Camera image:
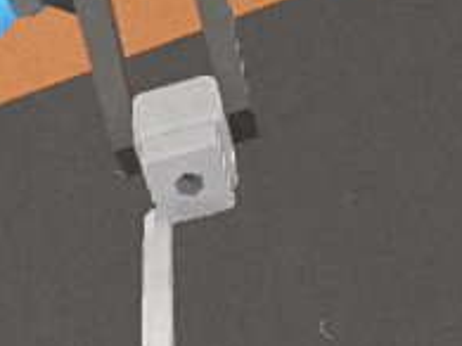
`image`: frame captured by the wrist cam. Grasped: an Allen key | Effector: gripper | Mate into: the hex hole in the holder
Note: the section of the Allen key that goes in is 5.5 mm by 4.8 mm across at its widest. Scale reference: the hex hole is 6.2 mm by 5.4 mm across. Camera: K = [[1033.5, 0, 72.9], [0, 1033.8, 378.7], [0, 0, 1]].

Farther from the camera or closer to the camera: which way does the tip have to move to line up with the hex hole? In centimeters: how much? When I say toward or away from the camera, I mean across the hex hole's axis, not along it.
0.34 cm closer

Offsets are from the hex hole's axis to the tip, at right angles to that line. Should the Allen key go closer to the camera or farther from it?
Closer

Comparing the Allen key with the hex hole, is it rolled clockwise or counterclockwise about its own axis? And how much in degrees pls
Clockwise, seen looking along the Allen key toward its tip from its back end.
0.4° counterclockwise

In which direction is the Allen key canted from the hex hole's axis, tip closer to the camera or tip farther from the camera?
Farther

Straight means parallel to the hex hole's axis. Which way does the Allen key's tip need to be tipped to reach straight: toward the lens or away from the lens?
Toward the lens, by 6.5°.

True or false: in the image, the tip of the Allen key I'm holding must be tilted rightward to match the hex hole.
False

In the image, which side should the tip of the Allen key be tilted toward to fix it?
Left

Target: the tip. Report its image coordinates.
[157, 219]

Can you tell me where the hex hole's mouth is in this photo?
[189, 186]

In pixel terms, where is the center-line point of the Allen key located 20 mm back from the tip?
[157, 273]

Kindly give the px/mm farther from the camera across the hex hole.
4.2

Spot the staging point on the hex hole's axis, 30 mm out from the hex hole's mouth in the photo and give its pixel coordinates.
[199, 281]

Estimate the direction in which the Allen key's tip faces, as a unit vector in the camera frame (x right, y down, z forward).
[0.06, -0.62, 0.78]

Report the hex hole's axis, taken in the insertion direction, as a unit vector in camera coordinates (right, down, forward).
[0.02, -0.70, 0.71]

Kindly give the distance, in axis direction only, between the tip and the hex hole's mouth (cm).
0.54

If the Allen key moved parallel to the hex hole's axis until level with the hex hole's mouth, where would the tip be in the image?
[156, 203]
